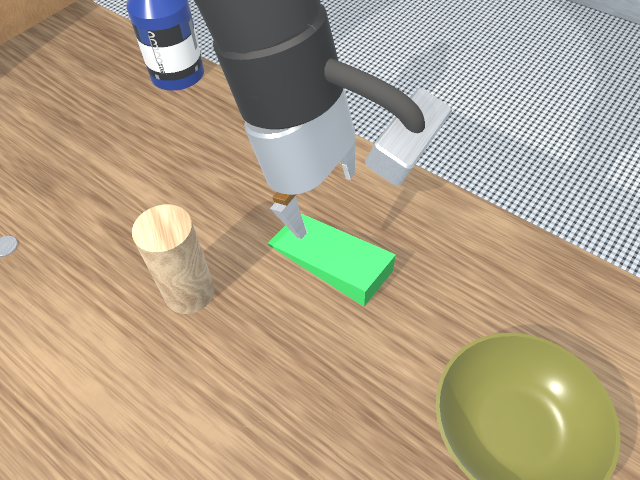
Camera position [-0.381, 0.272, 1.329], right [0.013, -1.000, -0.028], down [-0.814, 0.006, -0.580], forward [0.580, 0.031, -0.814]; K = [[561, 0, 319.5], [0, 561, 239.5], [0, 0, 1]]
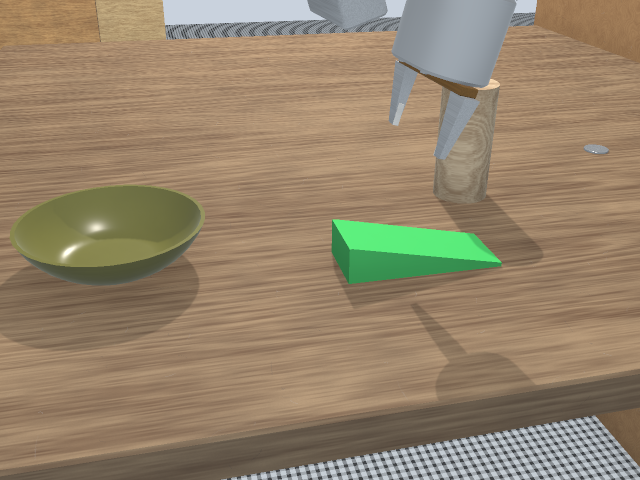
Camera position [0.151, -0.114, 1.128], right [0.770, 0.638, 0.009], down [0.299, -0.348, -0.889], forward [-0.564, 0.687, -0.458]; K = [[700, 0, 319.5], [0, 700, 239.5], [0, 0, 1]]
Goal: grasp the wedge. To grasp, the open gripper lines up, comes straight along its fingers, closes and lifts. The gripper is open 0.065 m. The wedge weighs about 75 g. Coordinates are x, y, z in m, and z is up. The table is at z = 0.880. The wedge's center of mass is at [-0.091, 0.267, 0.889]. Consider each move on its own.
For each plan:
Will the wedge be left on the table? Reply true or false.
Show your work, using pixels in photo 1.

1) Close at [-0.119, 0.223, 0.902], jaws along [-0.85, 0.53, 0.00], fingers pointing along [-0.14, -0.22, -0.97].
Open fingertips: [373, 306] and [409, 252]
Their height above the table: 0.022 m
Way in: clear.
Between the pads: nothing. They close 0.005 m to the side of it.
Answer: true

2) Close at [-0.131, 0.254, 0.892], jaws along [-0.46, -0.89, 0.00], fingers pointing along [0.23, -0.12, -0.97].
Open fingertips: [325, 281] and [391, 310]
Their height above the table: 0.012 m
Way in: clear.
The fingers overlap it by 0.011 m from their tips.
They meet a corner or a slope.
That's too steep for friction to hold.
Answer: true

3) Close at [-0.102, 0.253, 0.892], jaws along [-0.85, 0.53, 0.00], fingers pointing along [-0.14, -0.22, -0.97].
Open fingertips: [339, 295] and [375, 244]
Their height above the table: 0.012 m
Way in: clear.
The fingers overlap it by 0.011 m from their tips.
Width at the pads: 0.047 m
Once gripped, the pads press on it about 5° from head-on.
Weight: about 75 g
Center of mass: [342, 260]
The pads can hold that.
Answer: false

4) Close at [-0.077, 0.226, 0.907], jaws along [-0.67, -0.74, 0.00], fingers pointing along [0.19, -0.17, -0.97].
Open fingertips: [359, 218] and [414, 256]
Their height above the table: 0.027 m
Way in: clear.
Between the pads: nothing. They close 0.008 m to the side of it.
Answer: true

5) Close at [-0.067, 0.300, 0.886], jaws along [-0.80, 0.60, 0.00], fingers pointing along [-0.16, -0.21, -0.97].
Open fingertips: [286, 263] and [328, 219]
Their height above the table: 0.006 m
Way in: clear.
The fingers overlap it by 0.003 m from their tips.
Width at the pads: 0.047 m
Once gripped, the pads press on it head-on.
Weight: about 75 g
Center of mass: [342, 260]
The pads can hold that.
Answer: false

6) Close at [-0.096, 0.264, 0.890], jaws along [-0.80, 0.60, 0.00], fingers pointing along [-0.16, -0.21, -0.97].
Open fingertips: [324, 288] and [365, 240]
Their height above the table: 0.010 m
Way in: clear.
The fingers overlap it by 0.009 m from their tips.
Width at the pads: 0.047 m
Once gripped, the pads press on it head-on.
Weight: about 75 g
Center of mass: [342, 260]
The pads can hold that.
Answer: false

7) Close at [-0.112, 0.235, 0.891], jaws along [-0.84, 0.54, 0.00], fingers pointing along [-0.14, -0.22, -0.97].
Open fingertips: [359, 304] and [395, 252]
Their height above the table: 0.011 m
Way in: clear.
The fingers overlap it by 0.015 m from their tips.
Width at the pads: 0.047 m
Once gripped, the pads press on it head-on.
Weight: about 75 g
Center of mass: [342, 260]
The pads can hold that.
Answer: false

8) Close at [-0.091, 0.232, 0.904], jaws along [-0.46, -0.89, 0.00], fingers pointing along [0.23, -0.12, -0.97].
Open fingertips: [348, 237] and [413, 264]
Their height above the table: 0.024 m
Way in: clear.
The fingers overlap it by 0.004 m from their tips.
They meet a corner or a slope.
That's too steep for friction to hold.
Answer: true
